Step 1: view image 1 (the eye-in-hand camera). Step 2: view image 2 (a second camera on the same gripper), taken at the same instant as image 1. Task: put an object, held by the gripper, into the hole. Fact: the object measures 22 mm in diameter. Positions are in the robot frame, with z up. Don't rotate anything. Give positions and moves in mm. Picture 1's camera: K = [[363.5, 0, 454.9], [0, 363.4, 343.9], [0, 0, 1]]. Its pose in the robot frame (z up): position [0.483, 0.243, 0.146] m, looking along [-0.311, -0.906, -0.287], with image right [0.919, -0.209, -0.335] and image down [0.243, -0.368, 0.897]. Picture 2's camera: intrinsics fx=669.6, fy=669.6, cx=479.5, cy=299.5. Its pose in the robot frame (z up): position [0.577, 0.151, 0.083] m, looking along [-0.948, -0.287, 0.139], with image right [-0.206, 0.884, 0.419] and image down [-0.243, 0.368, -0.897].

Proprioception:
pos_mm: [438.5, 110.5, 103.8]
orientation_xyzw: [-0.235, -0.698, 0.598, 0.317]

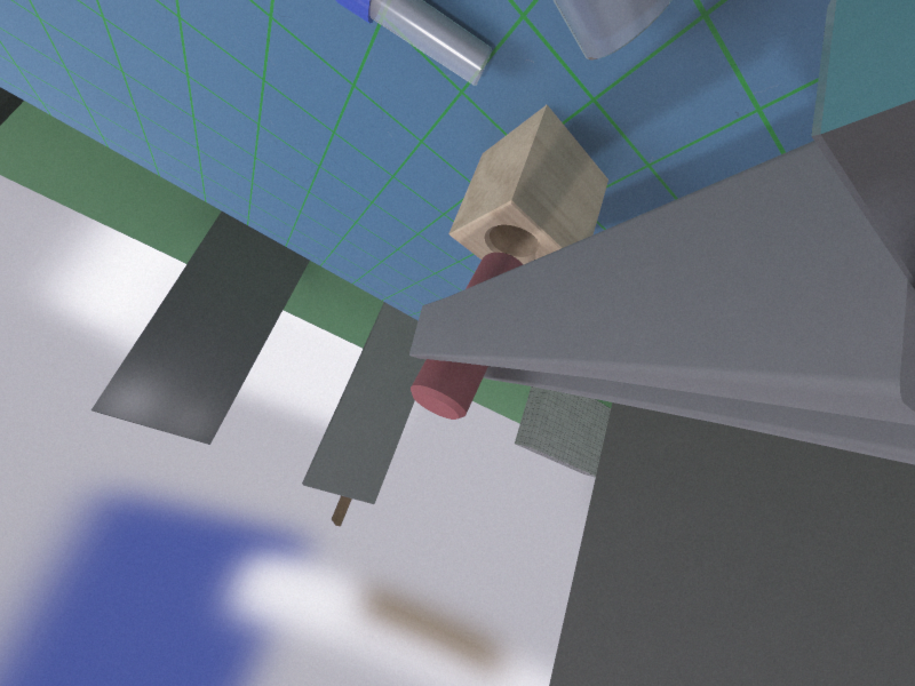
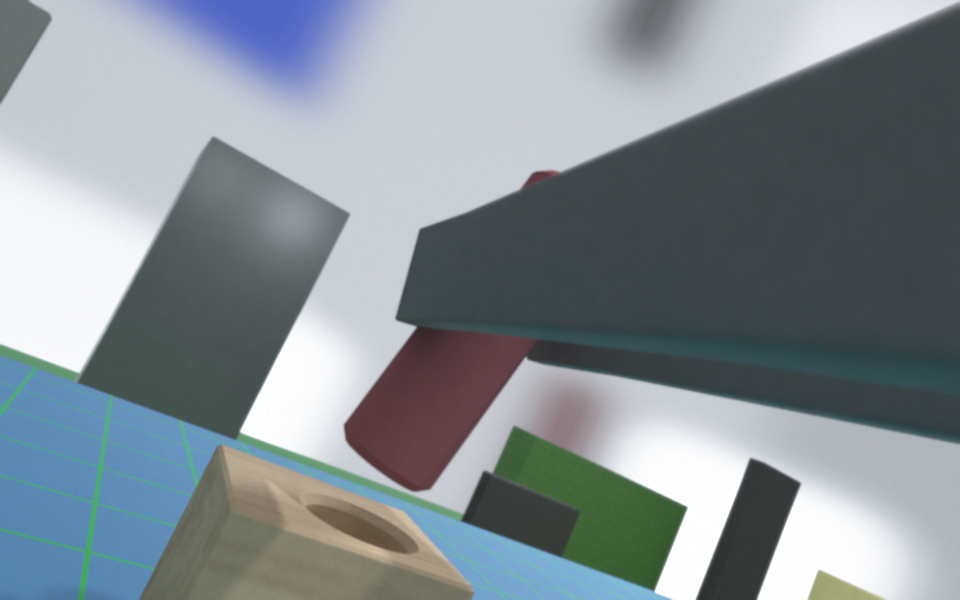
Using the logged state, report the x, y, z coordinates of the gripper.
[438.5, 110.5, 103.8]
